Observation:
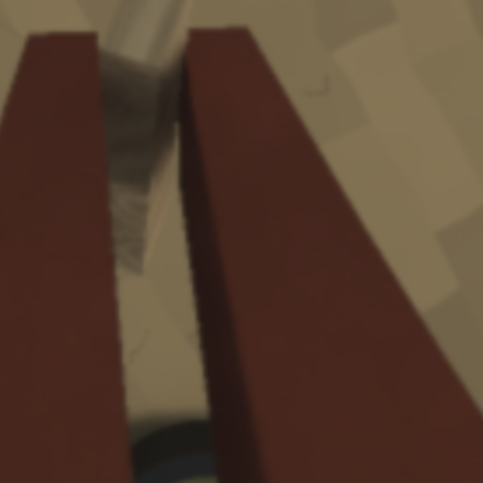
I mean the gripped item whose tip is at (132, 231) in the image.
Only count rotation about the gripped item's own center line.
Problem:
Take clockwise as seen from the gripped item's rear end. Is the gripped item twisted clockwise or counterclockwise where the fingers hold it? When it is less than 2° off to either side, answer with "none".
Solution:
clockwise
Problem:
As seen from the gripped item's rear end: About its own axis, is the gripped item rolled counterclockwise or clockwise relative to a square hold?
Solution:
clockwise
